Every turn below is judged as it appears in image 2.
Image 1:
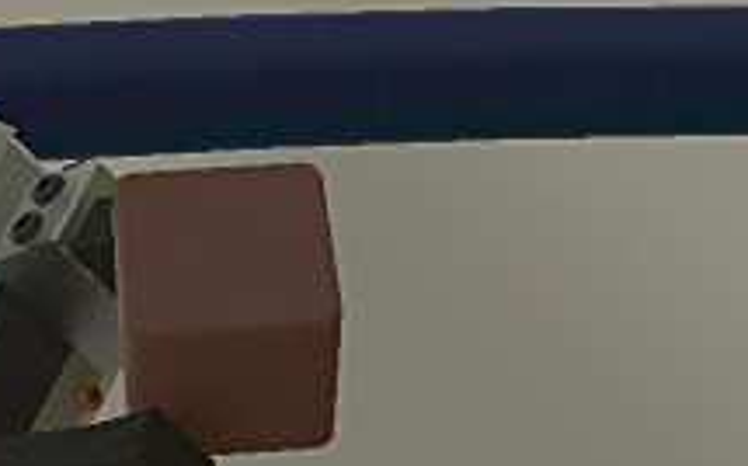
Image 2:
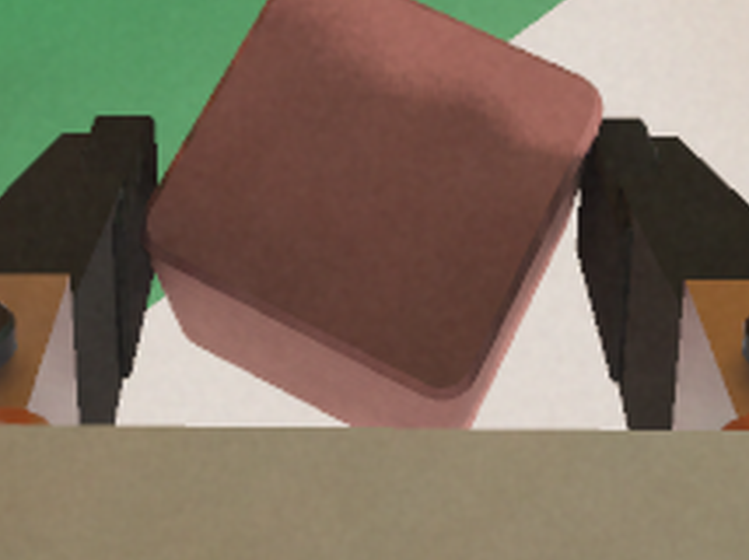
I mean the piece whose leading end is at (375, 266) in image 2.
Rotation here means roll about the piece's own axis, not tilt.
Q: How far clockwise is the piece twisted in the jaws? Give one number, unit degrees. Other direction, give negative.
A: 27.1
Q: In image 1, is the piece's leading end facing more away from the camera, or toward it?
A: Toward
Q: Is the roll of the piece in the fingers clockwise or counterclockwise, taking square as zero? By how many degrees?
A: Clockwise, 27.1°
